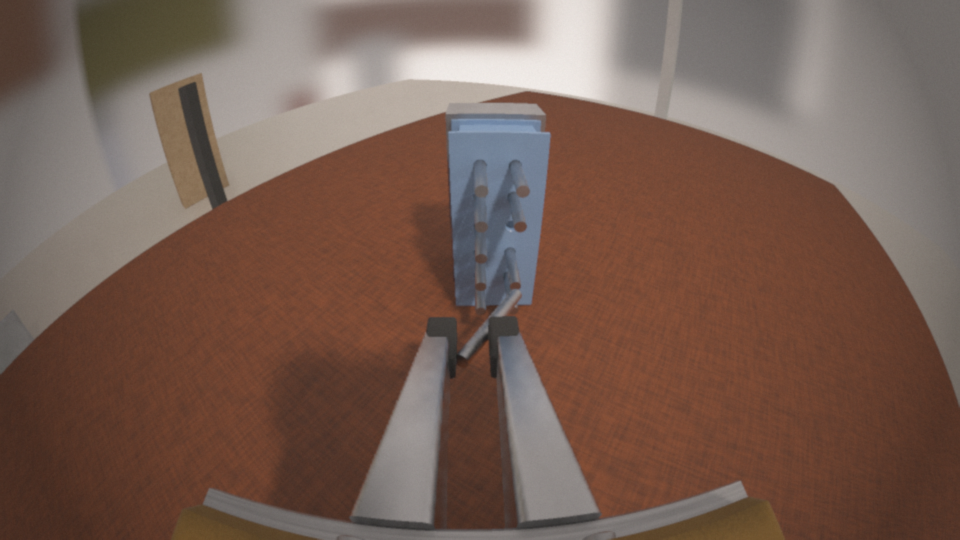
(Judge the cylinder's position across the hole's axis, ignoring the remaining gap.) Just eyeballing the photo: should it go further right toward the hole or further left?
It should go further right.

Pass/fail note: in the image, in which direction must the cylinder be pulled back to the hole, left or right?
Right

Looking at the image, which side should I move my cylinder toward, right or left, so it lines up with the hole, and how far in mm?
Right, 2.8 mm

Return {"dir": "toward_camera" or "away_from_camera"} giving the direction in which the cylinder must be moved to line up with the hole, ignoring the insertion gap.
{"dir": "toward_camera"}

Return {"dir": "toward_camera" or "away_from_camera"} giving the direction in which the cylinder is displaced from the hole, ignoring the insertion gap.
{"dir": "away_from_camera"}

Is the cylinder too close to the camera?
No.

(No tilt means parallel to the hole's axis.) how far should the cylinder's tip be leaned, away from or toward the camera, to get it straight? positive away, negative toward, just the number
-19°

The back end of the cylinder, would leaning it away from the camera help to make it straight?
Yes

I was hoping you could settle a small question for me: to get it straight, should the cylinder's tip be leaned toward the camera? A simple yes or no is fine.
Yes

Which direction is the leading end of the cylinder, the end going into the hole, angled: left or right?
right
